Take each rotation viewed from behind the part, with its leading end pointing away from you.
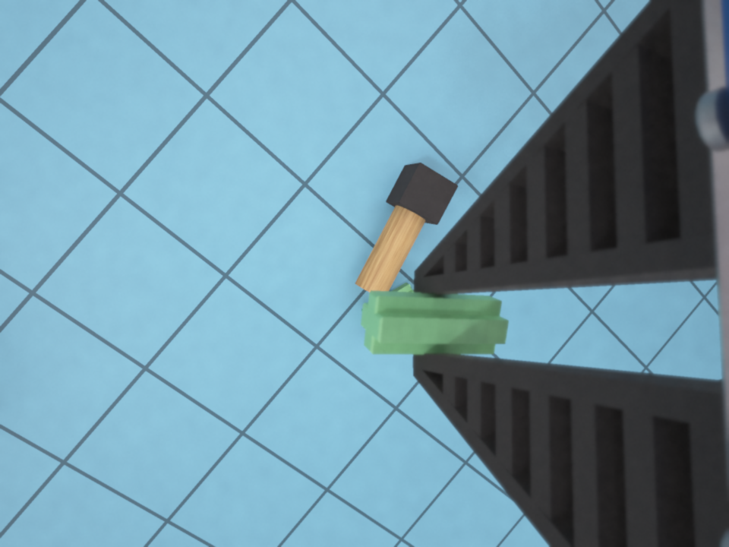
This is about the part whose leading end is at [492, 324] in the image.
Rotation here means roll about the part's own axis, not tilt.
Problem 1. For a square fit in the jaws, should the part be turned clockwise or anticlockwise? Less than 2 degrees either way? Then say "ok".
anticlockwise
